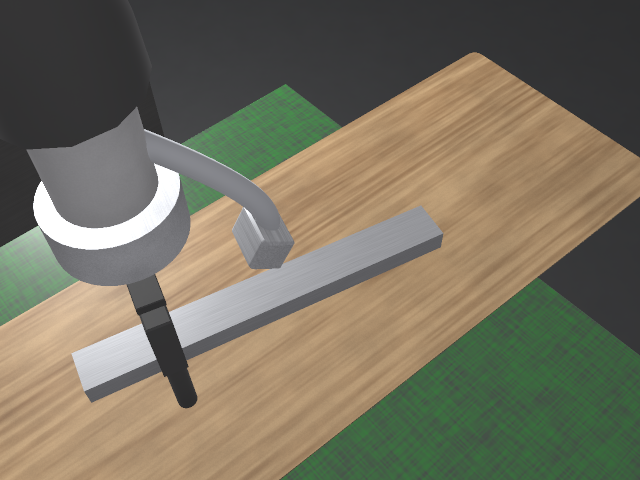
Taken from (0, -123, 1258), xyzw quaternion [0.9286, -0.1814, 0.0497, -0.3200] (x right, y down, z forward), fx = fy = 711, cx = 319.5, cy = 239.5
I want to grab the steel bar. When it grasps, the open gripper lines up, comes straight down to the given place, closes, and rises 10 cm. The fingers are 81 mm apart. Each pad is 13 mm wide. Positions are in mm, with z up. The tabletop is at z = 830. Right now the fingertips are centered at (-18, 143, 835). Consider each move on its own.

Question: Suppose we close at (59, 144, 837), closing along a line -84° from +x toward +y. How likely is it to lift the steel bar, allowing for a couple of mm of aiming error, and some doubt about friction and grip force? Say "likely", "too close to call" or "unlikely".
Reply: likely

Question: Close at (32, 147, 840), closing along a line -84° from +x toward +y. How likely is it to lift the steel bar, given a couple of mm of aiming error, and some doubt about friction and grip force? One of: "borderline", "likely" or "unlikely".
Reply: borderline

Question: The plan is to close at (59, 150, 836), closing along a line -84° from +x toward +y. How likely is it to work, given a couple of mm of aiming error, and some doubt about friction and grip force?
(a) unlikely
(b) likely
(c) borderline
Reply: b

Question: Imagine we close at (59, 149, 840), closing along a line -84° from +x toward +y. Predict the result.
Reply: It's held firmly, and lifts cleanly.
